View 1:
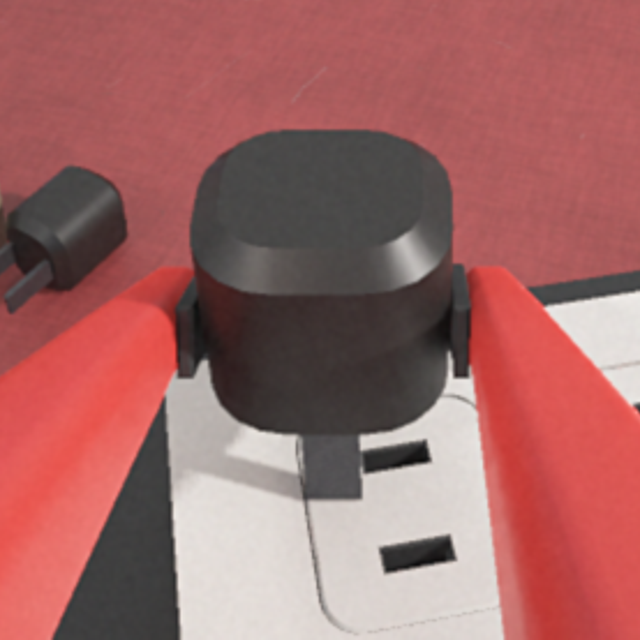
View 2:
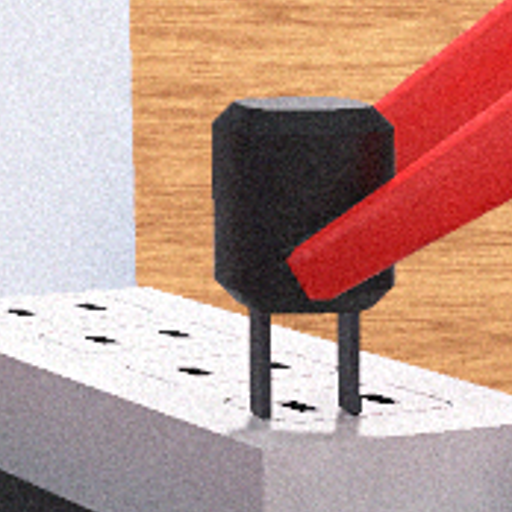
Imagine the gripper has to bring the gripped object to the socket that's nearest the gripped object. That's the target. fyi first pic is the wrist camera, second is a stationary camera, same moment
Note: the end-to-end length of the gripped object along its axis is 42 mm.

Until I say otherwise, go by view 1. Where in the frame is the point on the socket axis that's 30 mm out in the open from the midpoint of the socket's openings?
(405, 328)

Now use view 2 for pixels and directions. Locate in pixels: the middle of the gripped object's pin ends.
(305, 414)

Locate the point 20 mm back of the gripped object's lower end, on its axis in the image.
(303, 269)

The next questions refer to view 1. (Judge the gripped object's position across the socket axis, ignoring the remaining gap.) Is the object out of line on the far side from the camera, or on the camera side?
On the far side from the camera, 7.6 mm.

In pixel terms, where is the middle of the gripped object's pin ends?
(337, 449)

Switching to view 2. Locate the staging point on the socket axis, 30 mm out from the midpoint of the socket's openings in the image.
(337, 188)

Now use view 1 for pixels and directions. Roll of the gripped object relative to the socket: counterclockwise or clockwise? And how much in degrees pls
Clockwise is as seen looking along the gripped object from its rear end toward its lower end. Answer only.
Clockwise, 12°

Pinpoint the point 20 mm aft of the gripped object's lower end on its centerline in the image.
(330, 337)

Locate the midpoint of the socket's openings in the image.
(406, 503)

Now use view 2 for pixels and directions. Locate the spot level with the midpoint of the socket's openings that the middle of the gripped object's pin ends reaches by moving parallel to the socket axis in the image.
(305, 415)

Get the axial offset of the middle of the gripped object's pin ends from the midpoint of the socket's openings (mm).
0.1 mm

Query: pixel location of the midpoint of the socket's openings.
(338, 402)

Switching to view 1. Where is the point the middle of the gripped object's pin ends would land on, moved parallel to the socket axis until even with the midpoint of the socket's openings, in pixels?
(337, 449)

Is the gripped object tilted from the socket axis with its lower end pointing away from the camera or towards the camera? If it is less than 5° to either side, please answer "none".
none

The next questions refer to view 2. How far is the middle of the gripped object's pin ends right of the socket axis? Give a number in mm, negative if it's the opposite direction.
-4.6

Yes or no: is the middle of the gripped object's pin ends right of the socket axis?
No
